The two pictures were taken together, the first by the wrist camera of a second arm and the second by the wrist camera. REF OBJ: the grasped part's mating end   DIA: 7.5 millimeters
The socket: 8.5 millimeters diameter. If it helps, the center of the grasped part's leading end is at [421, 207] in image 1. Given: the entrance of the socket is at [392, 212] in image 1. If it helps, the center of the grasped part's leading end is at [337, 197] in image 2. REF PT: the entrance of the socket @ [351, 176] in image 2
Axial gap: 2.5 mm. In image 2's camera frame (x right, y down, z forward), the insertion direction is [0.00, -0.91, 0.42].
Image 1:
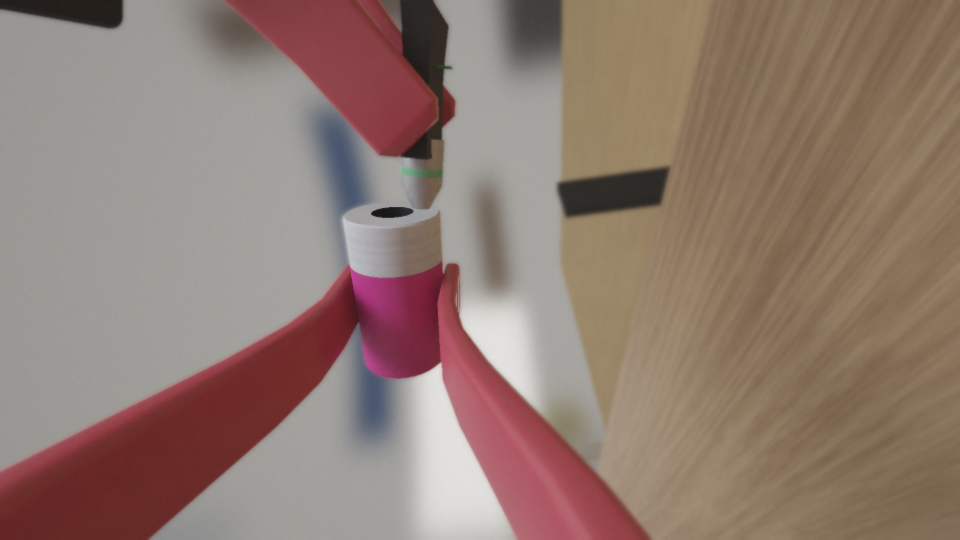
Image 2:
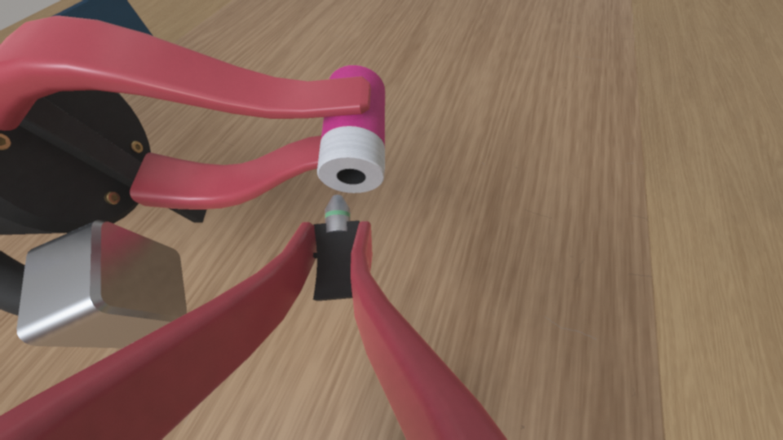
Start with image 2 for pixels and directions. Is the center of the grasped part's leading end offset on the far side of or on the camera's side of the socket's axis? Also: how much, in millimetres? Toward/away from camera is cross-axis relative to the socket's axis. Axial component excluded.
Far side, 8.3 mm
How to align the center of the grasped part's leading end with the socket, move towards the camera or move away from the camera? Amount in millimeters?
Towards, 8.3 mm
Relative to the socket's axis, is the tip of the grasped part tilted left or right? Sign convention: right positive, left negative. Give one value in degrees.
-5
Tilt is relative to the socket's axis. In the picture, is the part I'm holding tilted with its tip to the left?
Yes
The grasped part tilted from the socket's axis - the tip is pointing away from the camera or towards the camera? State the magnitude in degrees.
Towards, 4°
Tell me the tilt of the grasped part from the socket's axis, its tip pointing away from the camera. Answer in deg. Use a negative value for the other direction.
-4
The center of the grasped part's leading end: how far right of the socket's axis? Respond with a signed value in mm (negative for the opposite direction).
-3.6
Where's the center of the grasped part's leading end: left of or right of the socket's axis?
Left
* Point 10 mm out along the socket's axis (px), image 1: [387, 160]
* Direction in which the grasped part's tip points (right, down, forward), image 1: [-0.09, 0.93, 0.35]
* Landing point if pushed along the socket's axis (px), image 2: [337, 190]
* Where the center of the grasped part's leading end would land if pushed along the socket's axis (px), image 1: [421, 220]
